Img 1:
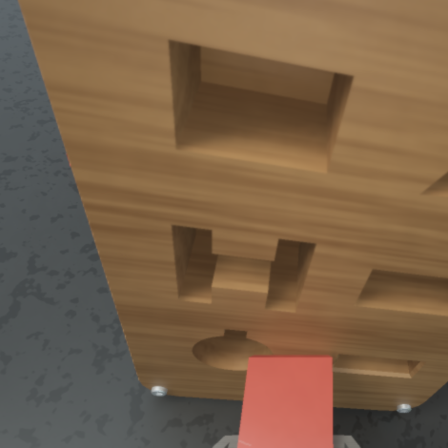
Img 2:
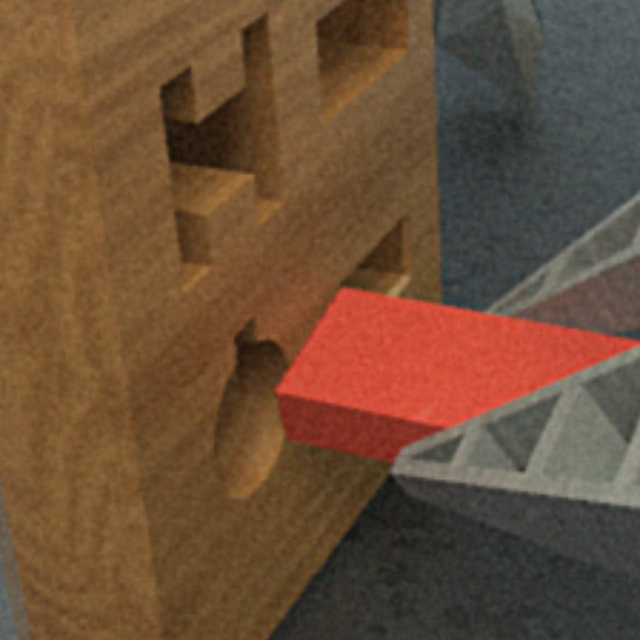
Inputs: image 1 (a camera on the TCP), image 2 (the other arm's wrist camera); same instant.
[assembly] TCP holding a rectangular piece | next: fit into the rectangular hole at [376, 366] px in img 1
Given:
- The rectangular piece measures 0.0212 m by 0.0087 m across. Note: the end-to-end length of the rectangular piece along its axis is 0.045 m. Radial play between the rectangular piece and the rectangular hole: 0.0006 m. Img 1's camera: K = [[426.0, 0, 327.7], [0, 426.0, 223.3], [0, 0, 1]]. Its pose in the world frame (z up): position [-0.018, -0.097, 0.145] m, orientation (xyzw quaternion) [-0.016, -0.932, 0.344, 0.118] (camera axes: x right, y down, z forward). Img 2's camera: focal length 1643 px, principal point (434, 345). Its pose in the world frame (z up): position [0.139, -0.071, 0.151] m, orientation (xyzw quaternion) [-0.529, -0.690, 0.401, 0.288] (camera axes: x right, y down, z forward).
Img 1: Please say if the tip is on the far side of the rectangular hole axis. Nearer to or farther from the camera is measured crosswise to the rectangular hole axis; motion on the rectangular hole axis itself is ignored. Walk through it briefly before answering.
Img 1: tip at (291, 360), rectangular hole at (376, 366)
Img 2: tip at (308, 360), rectangular hole at (378, 281)
Let g be the gap along the axis, d the offset away from img 1's camera, and s the offset to the right in img 1
s ≈ -22.7 mm
In img 1 it looks -2.7 mm out along the axis: 0.92 g + 0.38 d + 0.04 s = -2.7
In img 2 it looks 12.1 mm across the axis (down is positive): 0.72 d - 0.7 s = 12.1
Solving: g = 0.2 mm, d = -5.3 mm
=> no

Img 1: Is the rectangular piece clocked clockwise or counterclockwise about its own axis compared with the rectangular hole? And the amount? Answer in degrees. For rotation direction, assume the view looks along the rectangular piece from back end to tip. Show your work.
Across its tip, its midline runs from (255, 360) to (328, 360)
Matched to the rectangular hole, that would run from (255, 357) to (327, 363)
So it's rolled about 12° counterclockwise
=> counterclockwise, 12°
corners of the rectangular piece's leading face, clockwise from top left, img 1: (254, 354), (328, 354), (328, 365), (257, 365)
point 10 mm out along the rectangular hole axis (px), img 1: (379, 404)
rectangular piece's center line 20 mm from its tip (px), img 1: (287, 443)
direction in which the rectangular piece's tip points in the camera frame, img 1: [0.00, -0.75, 0.66]
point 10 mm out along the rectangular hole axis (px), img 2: (441, 292)
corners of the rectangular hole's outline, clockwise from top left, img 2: (407, 217), (409, 276), (347, 347), (343, 286)
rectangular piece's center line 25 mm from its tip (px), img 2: (483, 395)
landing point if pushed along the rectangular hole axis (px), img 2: (307, 360)
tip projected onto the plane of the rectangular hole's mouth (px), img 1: (291, 359)
